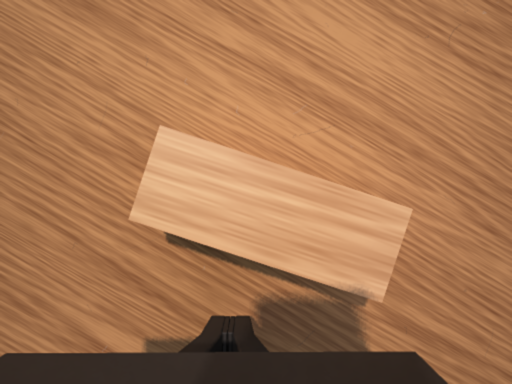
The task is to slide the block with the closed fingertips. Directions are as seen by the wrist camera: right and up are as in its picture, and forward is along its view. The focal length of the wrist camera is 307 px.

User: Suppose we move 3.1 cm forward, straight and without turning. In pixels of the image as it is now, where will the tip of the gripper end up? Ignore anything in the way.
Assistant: (234, 308)

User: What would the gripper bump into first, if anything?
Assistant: The table
